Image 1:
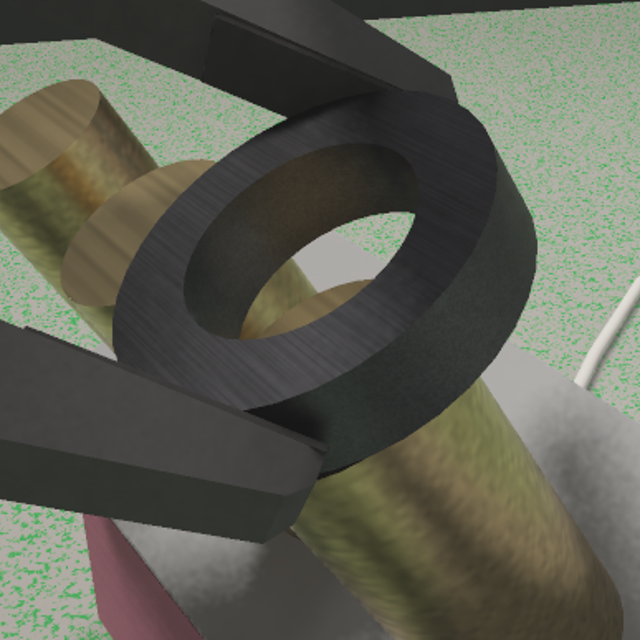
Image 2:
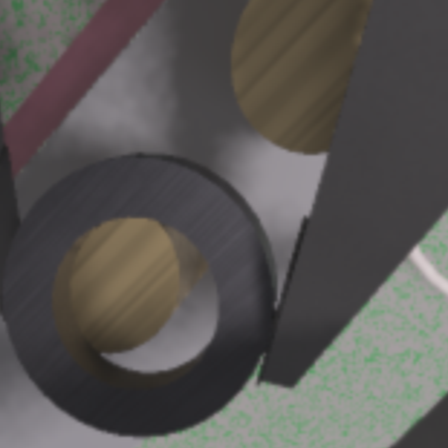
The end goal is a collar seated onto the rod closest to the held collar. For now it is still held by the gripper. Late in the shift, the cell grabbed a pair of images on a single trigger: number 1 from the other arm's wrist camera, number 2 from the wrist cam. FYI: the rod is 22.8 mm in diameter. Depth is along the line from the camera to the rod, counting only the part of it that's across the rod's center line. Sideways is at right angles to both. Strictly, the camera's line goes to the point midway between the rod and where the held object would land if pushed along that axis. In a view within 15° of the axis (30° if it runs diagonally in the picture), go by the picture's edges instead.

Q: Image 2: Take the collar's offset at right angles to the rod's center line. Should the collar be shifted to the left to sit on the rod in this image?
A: Yes
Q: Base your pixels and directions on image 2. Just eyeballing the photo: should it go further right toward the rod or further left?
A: It should go further left.
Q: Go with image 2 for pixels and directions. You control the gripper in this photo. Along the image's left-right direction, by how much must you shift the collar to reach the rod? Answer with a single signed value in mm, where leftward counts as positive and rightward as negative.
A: +6.8 mm
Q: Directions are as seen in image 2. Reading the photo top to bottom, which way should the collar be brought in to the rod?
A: Toward the top
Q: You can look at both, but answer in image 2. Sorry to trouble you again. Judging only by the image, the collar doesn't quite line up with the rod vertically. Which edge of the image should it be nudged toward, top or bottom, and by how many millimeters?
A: Top, 1.7 mm
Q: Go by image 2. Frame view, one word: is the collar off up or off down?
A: down
